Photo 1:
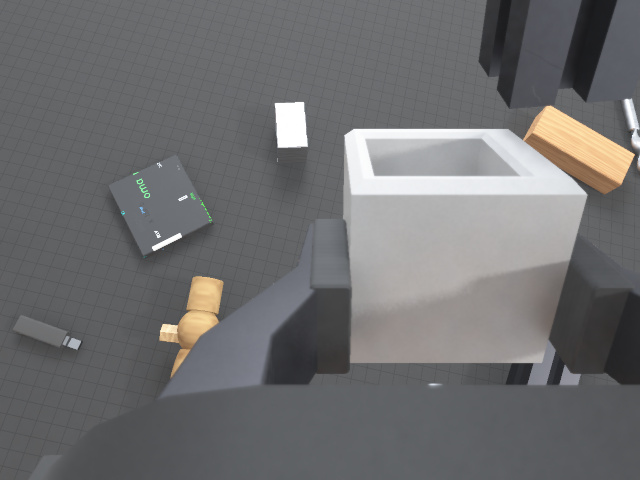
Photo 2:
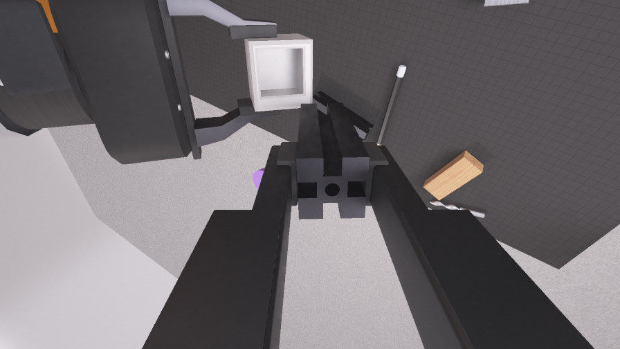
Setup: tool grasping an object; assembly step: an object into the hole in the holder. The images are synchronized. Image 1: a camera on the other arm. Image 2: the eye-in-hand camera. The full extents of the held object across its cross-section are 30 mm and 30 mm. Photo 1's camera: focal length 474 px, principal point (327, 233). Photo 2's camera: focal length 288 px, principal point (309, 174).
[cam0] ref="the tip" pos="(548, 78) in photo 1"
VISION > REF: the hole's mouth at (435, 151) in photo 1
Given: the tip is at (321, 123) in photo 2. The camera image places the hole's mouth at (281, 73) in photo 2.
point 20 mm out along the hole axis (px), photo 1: (445, 62)
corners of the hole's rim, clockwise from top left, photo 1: (364, 133), (482, 133), (526, 174), (375, 174)
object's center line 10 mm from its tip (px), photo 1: (556, 41)
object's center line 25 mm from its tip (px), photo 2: (323, 134)
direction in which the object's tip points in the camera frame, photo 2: [-0.01, -0.44, 0.90]
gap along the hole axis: 12.4 mm
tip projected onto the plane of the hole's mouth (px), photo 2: (317, 117)
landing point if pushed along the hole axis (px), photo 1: (538, 123)

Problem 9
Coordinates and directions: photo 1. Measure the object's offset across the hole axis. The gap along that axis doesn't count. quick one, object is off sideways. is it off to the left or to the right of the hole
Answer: to the right

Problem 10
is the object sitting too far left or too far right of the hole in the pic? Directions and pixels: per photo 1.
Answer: too far right

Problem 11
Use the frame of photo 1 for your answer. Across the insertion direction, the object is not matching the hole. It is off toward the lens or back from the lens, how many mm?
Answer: Back from the lens, 36.1 mm.

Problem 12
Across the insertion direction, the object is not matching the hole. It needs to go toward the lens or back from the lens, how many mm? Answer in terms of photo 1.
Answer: Toward the lens, 36.1 mm.

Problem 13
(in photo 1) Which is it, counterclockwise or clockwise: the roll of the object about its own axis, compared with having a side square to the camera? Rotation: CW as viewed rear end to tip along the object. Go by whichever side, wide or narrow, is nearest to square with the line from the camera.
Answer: counterclockwise

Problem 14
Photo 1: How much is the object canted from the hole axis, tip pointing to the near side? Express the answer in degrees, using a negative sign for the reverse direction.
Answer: -15
